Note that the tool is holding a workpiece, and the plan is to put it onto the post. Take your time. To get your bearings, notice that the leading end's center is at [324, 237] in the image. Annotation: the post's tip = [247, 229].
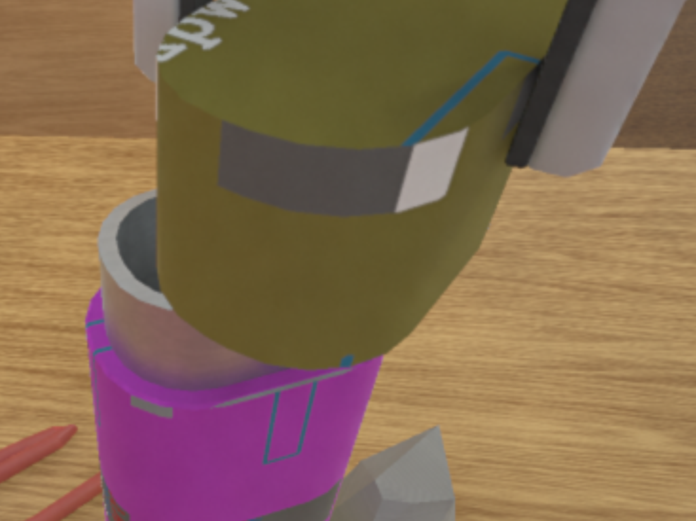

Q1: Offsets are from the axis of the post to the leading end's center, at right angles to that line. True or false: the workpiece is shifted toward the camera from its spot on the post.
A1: True
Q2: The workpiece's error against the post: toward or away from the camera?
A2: Toward
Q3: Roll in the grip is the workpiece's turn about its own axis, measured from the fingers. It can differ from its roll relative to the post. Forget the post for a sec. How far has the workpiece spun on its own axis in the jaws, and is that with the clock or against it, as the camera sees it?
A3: 11 degrees with the clock
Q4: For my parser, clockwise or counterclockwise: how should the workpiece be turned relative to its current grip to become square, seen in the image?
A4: counterclockwise
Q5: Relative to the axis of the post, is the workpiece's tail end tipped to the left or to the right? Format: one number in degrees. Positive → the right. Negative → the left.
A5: 0
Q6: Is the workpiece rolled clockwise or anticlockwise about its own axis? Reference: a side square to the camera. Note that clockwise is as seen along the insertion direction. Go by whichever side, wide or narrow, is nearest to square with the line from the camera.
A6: Clockwise
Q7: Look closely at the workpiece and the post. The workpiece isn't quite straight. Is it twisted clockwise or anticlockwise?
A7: anticlockwise
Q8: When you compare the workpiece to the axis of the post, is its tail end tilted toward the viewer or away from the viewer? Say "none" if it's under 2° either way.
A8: none
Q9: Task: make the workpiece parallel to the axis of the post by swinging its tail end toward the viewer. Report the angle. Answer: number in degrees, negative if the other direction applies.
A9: 0
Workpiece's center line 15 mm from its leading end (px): [345, 139]
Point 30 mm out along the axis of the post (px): [268, 41]
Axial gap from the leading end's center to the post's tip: 8.9 mm
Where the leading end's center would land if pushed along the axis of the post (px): [314, 286]
